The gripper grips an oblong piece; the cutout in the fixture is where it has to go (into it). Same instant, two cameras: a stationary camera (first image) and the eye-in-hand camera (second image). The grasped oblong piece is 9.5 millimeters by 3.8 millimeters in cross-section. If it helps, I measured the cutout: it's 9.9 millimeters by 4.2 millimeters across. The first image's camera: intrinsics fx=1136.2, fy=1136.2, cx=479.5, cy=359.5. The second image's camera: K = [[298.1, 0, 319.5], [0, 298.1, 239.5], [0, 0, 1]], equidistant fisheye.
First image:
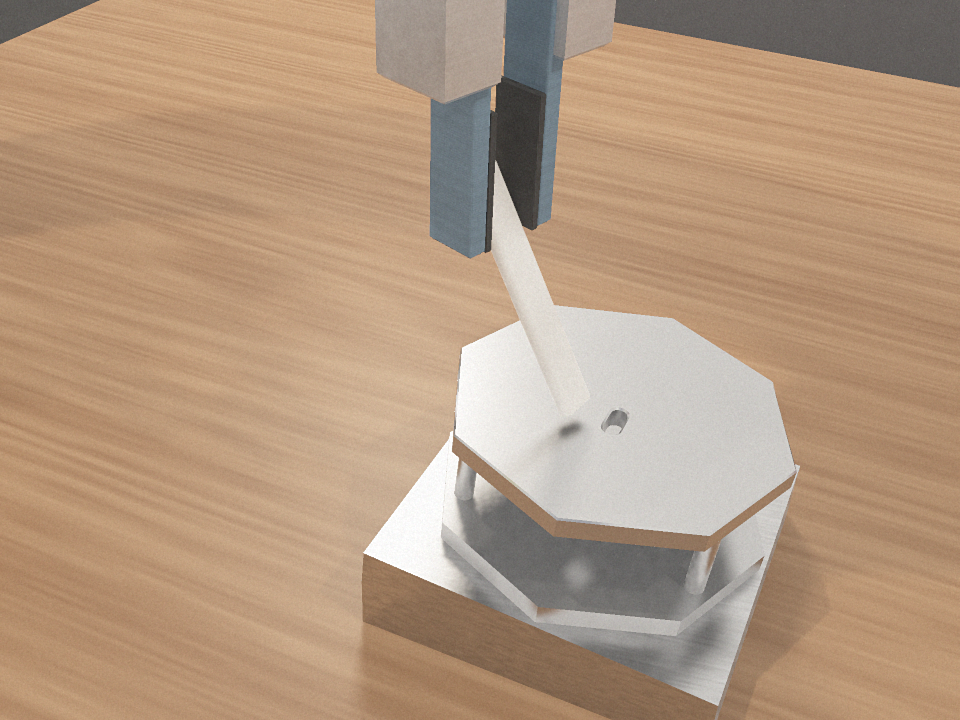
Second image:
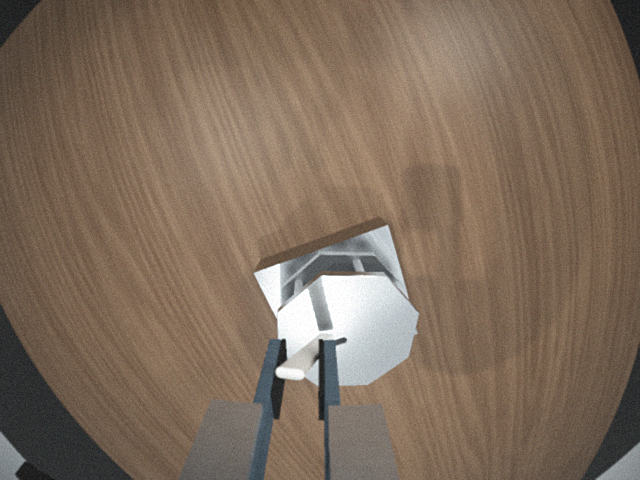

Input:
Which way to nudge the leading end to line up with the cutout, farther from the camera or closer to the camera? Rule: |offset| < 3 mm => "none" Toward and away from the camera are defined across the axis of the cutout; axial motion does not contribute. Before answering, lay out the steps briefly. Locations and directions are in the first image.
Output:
The first image: leading end at (575, 406), cutout at (615, 420)
The second image: leading end at (326, 336), cutout at (338, 342)
Let g be the gap along the axis, d the offset away from the first image's camera, and s the offset to the right in the first image
s ≈ -10.0 mm
In the first image it looks 1.1 mm out along the axis: 0.77 g + 0.63 d + 0.02 s = 1.1
In the second image it looks -6.3 mm across the axis (right is positive): 0.91 d + 0.41 s = -6.3
Solving: g = 3.7 mm, d = -2.4 mm
Final answer: none
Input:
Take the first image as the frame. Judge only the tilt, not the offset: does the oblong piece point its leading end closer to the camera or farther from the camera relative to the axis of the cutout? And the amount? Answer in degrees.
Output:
Closer, 5°
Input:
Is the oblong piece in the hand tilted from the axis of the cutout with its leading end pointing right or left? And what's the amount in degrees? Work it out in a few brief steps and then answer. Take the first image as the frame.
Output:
Leading end at (575, 406)
50 mm back along its center line: (498, 219)
If it were straight, that would be at (613, 224)
The difference has a component of 115.2 px left
At about 4.68 px/mm, that's 115.2 / 4.68 = 24.6 mm
Its tail end leans asin(24.6 / 50) = 29° that way, so its leading end points right
Final answer: Right, 29°
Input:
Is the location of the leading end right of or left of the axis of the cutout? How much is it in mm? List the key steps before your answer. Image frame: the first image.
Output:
Leading end at (575, 406), cutout at (615, 420)
Gap along the axis ≈ 3.5 mm
Pushed straight in, it lands at (573, 417)
Its miss has a component of 42.2 px left
Scale that way ≈ 4.23 px/mm
Offset = 42.2 / 4.23 = 10.0 mm
Final answer: Left, 10.0 mm
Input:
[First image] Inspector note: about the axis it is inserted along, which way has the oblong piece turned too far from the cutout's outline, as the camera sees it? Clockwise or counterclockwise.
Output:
clockwise
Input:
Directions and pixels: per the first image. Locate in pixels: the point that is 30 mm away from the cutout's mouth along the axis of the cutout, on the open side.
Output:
(639, 319)
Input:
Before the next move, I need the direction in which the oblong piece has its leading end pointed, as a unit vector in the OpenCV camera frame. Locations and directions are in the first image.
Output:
[0.37, 0.83, 0.42]
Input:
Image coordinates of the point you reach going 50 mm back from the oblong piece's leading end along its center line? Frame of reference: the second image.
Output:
(306, 357)
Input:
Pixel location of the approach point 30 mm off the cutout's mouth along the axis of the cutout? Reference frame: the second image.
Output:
(343, 378)
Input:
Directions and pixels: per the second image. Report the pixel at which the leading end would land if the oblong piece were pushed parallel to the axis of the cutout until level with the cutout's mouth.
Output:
(326, 332)
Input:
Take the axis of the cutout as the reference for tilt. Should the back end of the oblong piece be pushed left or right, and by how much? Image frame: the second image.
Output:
Right, 9°
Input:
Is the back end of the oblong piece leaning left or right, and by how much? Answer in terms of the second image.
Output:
Left, 9°
